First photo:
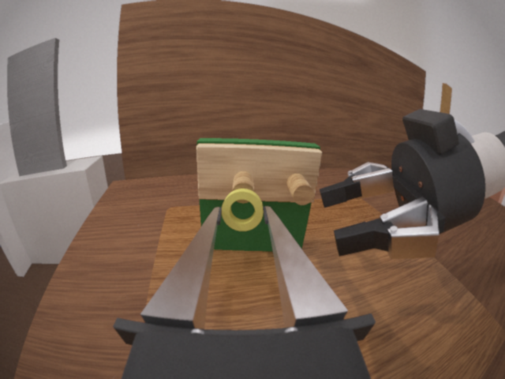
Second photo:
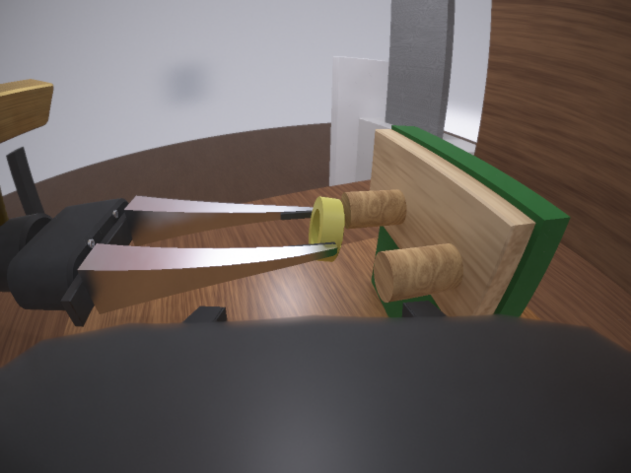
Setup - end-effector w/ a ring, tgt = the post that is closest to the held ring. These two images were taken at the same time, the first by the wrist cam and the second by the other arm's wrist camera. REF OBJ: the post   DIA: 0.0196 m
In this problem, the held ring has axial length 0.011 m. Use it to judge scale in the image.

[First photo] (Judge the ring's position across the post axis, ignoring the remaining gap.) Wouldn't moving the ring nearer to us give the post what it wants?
Yes

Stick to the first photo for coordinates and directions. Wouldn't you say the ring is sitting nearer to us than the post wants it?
No

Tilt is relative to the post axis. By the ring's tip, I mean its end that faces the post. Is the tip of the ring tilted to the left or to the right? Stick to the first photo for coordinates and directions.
The tip is tilted to the right.

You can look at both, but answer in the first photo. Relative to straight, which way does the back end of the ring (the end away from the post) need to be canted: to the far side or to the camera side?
Far side

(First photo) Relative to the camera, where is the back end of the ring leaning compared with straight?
Toward the camera
